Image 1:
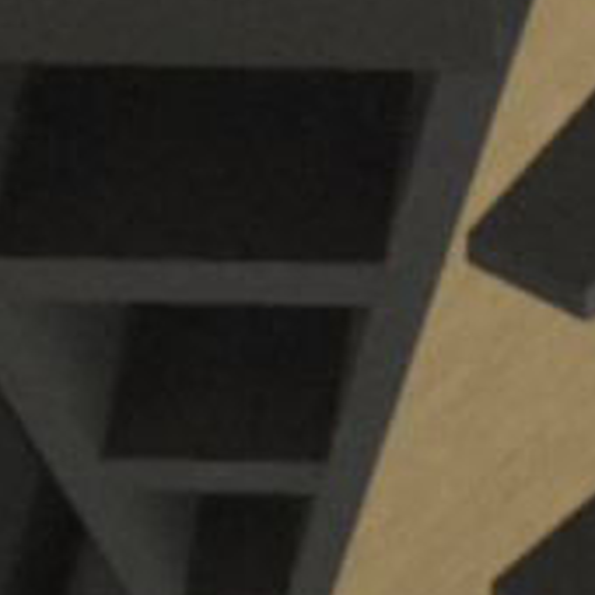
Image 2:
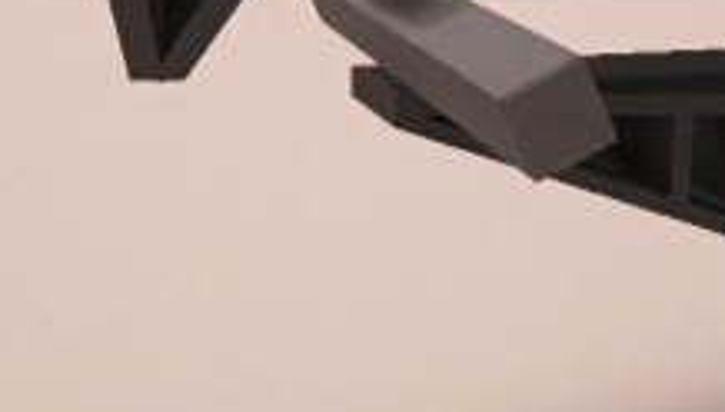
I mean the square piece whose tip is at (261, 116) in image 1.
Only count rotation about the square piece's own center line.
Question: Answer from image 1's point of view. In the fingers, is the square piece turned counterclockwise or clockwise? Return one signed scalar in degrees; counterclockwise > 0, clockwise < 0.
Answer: -26.9
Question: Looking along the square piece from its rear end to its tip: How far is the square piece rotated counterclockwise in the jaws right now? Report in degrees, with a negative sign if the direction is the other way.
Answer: -26.9
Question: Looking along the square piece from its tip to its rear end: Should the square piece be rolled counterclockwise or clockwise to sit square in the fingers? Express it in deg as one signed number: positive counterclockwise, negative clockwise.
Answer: -26.9
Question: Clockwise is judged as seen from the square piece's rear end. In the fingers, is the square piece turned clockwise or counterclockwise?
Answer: clockwise
